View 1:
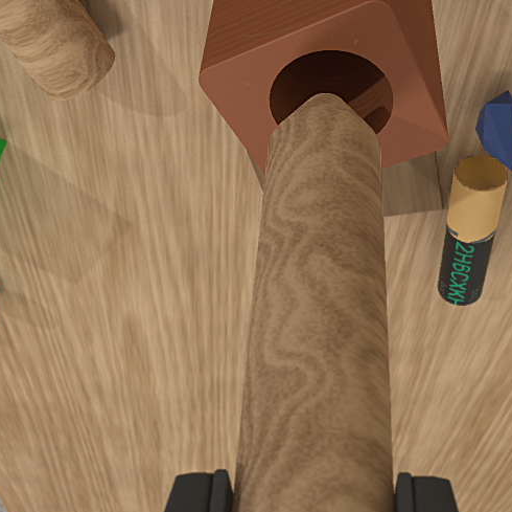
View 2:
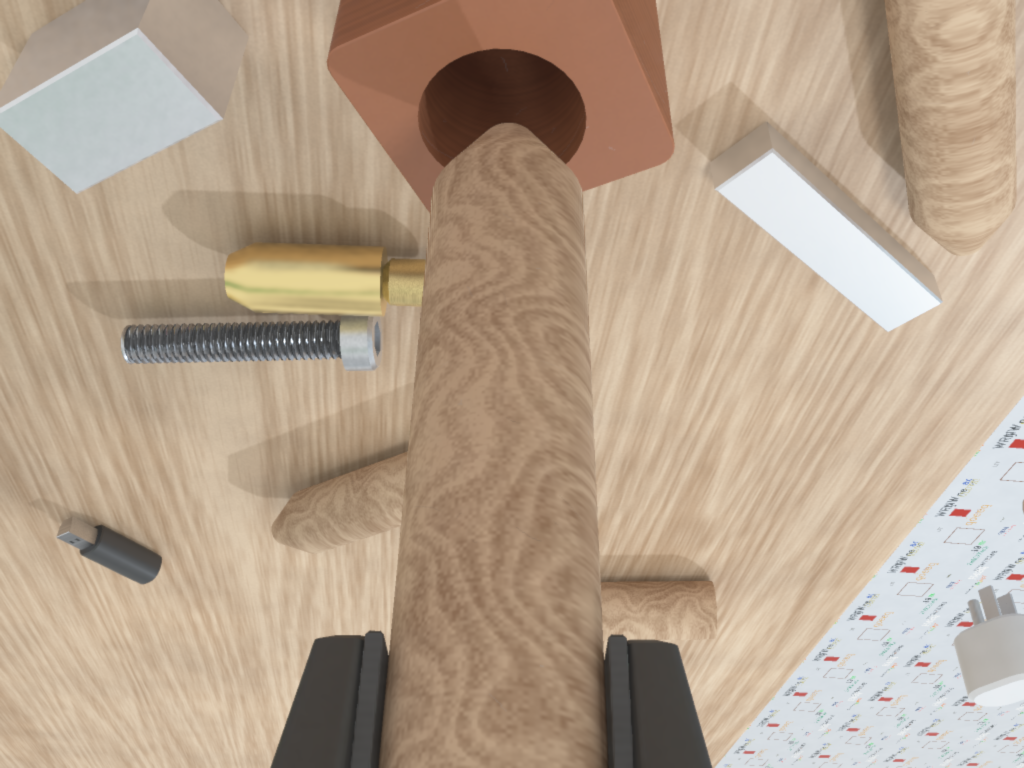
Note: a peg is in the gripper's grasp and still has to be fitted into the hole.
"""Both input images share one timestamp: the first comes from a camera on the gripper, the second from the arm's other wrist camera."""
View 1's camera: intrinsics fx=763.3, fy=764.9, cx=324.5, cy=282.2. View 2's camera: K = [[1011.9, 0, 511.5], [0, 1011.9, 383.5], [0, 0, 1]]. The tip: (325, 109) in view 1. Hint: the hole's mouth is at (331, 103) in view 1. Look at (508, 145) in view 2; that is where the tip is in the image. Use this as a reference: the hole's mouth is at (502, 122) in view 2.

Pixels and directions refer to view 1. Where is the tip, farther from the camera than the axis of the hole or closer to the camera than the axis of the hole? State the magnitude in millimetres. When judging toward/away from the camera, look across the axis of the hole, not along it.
1 mm closer
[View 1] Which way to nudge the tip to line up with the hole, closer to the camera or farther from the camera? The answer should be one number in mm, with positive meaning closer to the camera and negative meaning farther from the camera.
-1
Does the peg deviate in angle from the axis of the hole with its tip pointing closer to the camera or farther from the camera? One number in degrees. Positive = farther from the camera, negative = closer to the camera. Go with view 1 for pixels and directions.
0
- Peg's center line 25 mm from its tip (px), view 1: (323, 188)
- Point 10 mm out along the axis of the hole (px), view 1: (330, 132)
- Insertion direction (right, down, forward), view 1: [0.02, -0.79, 0.62]
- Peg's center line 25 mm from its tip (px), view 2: (506, 250)
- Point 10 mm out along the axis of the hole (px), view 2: (500, 160)
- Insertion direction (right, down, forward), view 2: [0.02, -0.79, 0.62]
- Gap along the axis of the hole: 4 mm
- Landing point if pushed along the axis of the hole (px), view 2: (509, 129)
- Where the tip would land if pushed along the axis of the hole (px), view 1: (325, 98)
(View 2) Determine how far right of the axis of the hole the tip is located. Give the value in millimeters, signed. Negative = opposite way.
1
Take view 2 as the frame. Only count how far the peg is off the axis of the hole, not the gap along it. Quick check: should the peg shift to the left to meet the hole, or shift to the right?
It should shift to the left.
